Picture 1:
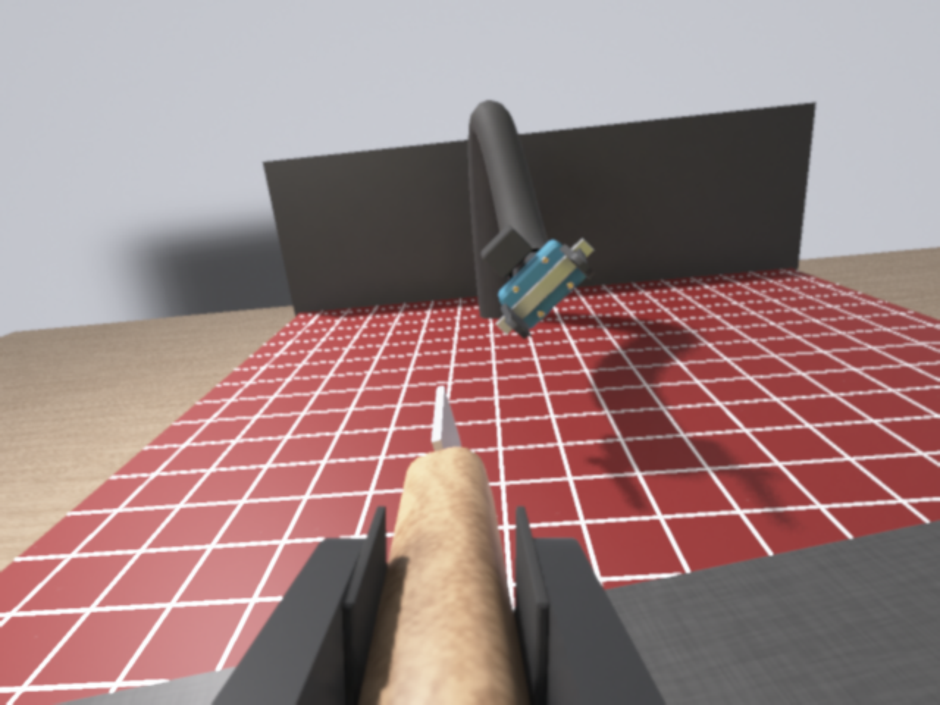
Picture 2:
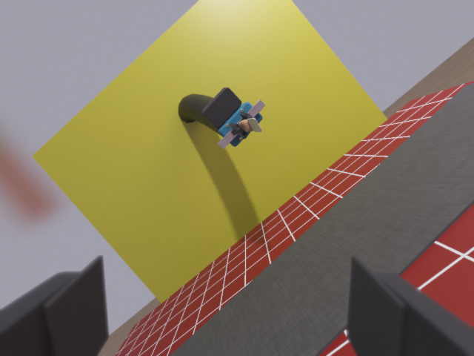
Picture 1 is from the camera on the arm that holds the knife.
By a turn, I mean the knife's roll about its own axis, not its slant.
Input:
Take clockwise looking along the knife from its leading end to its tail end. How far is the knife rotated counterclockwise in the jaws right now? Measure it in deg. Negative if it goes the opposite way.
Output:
-15.3

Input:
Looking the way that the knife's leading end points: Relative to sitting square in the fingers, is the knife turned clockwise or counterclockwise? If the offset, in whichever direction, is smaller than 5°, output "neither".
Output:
counterclockwise

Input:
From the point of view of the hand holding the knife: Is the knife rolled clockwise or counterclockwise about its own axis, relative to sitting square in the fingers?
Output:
counterclockwise
